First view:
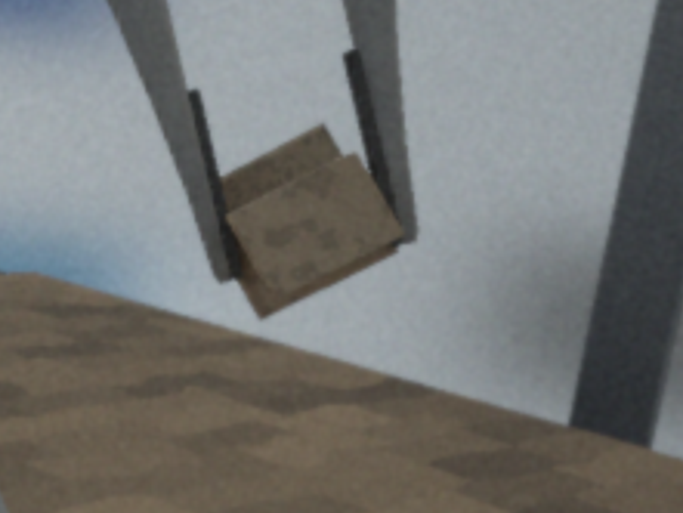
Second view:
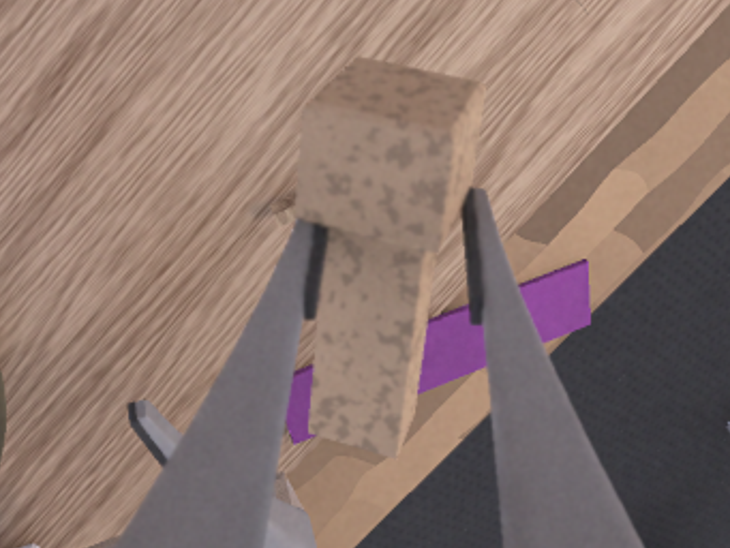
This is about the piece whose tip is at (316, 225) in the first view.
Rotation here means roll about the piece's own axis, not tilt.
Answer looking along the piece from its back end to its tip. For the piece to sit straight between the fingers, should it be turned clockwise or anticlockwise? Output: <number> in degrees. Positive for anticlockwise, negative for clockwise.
+16

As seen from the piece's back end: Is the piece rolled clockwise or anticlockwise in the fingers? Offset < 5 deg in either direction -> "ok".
Clockwise
